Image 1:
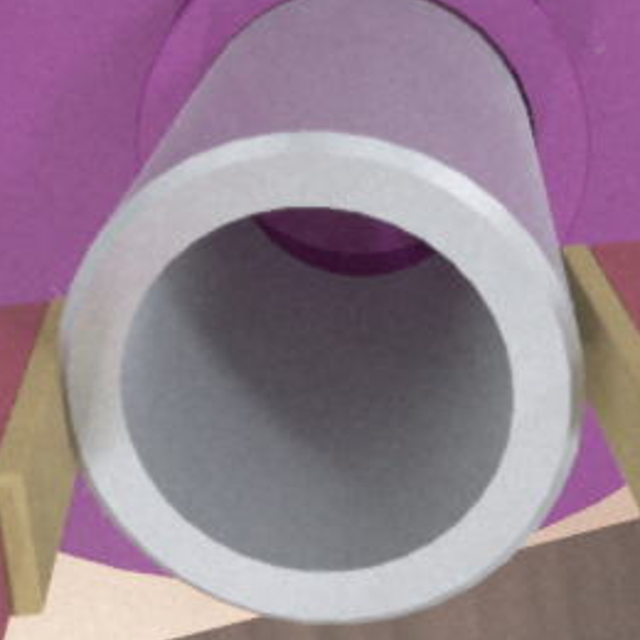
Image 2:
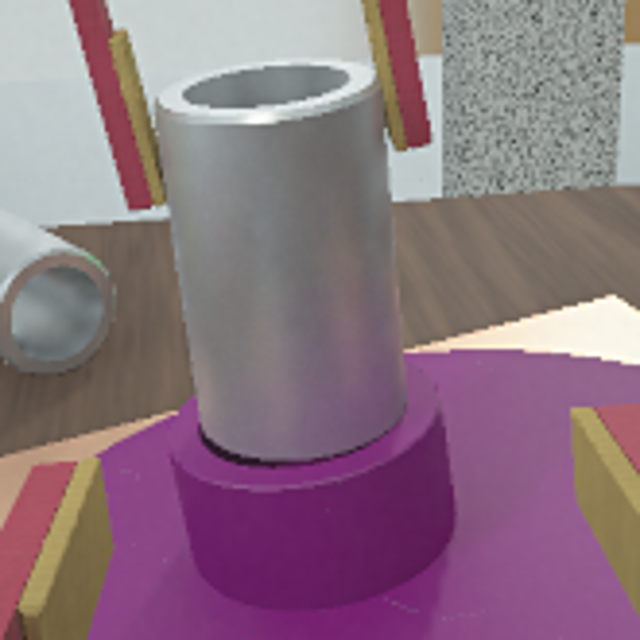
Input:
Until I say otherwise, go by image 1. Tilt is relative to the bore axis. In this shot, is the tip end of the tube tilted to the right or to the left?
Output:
It's tilted to the right.
